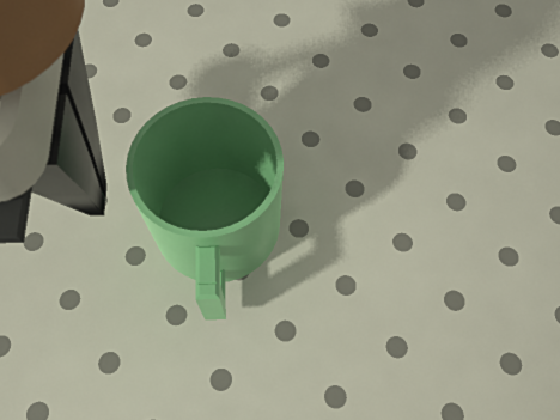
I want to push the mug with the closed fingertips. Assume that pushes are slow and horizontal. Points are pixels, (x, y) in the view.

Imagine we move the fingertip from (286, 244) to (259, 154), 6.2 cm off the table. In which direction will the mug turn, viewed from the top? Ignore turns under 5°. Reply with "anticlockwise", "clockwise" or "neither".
anticlockwise
